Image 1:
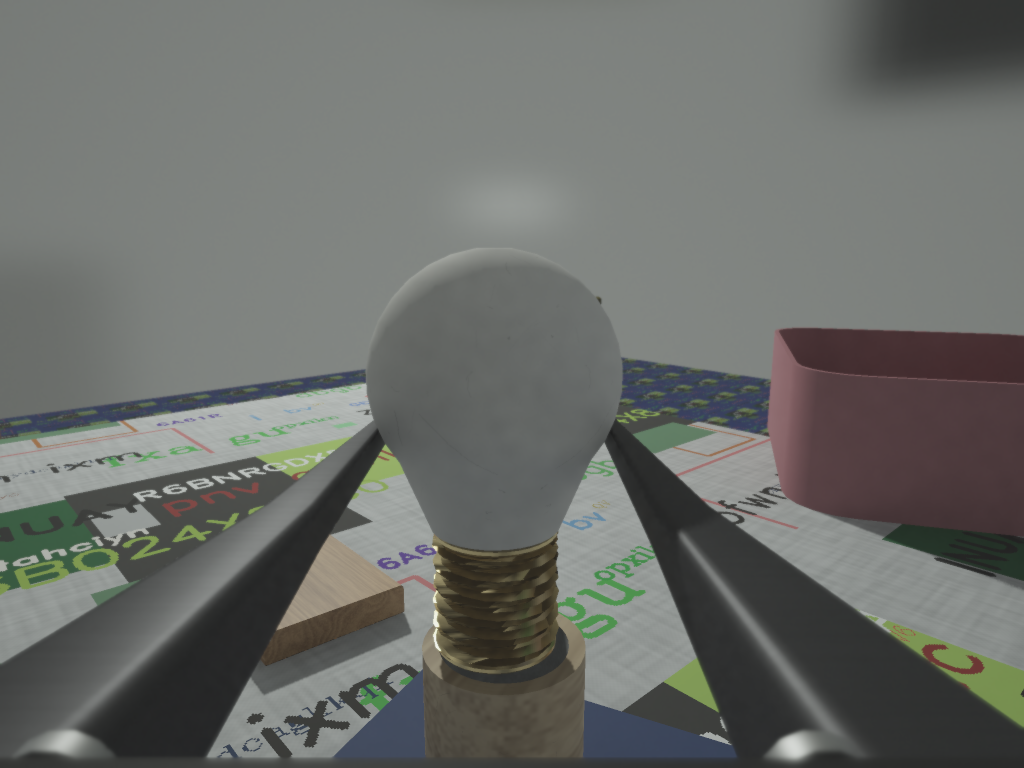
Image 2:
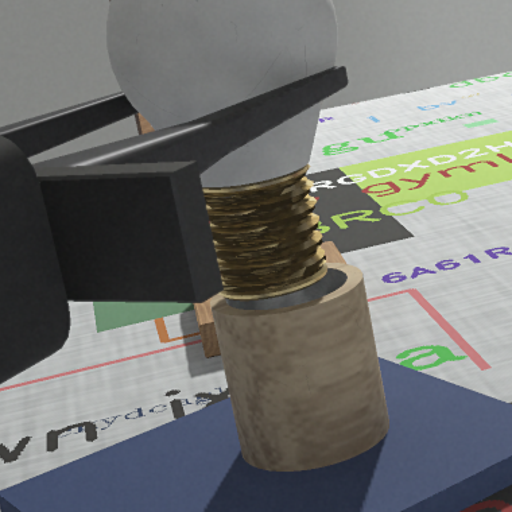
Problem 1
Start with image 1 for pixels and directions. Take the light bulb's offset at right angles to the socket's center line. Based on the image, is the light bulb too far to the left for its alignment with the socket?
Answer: Yes

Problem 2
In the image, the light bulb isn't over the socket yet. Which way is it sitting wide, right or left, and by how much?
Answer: Left, 2 mm

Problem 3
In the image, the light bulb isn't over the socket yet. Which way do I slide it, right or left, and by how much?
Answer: Right, 2 mm

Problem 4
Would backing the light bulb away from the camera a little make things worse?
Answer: No

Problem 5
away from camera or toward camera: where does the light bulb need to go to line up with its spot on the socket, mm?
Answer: away from camera, 2 mm
